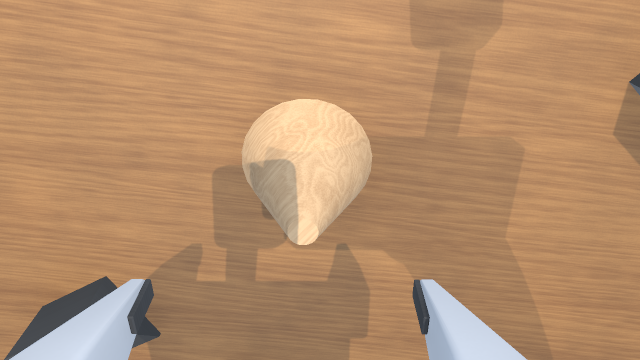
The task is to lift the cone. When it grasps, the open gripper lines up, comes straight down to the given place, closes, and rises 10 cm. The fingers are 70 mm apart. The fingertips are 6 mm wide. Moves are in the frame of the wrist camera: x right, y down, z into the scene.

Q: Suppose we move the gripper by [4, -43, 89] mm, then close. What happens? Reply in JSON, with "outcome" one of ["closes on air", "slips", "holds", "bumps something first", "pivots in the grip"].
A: {"outcome": "slips"}

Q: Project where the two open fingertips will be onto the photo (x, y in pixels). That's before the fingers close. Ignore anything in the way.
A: [230, 148] and [384, 148]

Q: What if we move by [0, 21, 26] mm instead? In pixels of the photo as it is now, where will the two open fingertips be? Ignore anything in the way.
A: [180, 333] and [397, 334]

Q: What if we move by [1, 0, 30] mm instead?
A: [188, 267] and [399, 267]

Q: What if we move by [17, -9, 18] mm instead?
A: [228, 243] and [455, 244]

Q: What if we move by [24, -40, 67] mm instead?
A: [268, 152] and [440, 152]

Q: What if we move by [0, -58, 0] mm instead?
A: [152, 72] and [412, 72]

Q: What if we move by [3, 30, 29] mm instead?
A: [192, 358] and [405, 359]
